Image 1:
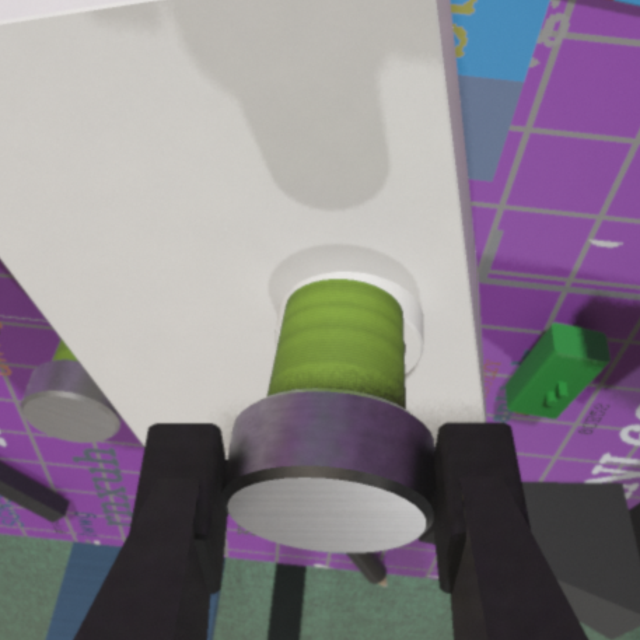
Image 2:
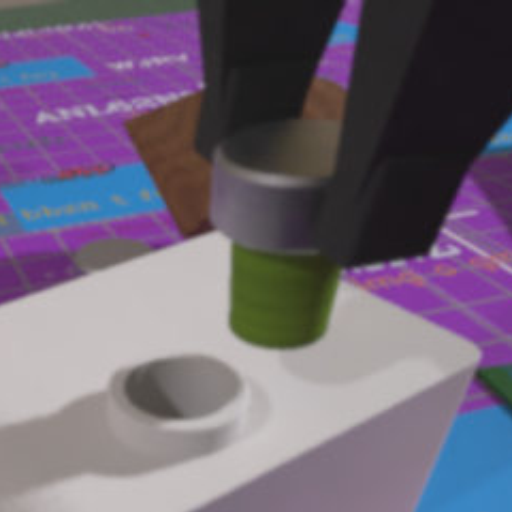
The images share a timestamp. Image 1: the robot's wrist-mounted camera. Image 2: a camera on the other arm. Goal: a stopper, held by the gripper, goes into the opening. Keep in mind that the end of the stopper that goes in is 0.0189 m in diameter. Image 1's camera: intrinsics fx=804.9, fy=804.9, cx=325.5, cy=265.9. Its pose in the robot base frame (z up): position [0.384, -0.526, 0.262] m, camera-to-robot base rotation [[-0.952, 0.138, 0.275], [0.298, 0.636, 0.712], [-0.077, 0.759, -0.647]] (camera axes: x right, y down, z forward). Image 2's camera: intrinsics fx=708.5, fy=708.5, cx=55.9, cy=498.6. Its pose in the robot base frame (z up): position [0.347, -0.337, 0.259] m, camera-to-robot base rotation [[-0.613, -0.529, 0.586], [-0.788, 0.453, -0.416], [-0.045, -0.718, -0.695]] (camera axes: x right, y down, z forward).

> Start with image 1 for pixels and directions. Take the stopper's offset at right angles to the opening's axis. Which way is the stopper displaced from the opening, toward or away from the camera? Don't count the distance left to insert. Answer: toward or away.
toward

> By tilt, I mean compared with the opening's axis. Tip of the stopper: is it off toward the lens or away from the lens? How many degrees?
Toward the lens, 2.6°

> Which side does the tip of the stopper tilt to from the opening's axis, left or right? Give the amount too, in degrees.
0.4 degrees right
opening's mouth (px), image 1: (348, 348)
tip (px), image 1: (344, 314)
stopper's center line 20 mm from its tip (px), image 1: (333, 439)
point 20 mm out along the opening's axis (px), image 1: (340, 453)
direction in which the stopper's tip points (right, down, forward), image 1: [0.09, -0.79, 0.61]
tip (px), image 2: (277, 323)
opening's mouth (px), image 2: (177, 387)
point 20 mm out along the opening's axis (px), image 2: (186, 286)
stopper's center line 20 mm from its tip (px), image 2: (293, 215)
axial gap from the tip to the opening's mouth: 8 mm
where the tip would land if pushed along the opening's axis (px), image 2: (270, 360)
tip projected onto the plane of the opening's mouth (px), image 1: (347, 273)

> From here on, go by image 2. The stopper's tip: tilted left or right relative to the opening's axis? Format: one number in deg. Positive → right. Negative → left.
2.4
